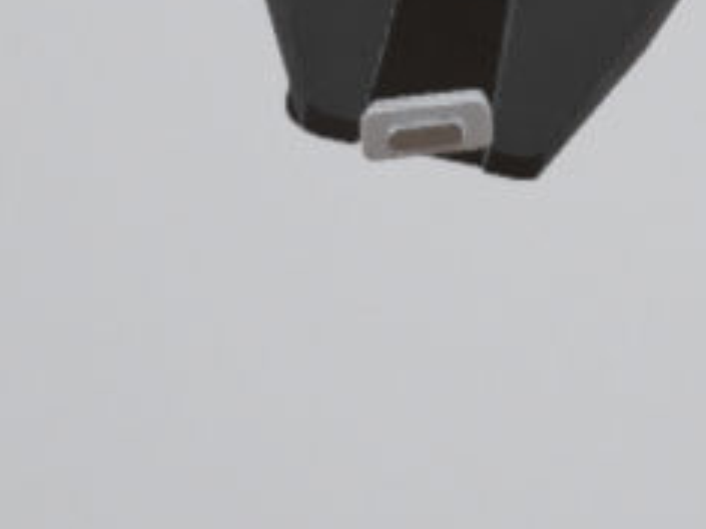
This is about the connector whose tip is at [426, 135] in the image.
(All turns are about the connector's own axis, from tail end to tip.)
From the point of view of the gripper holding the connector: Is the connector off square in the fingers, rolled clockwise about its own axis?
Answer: yes
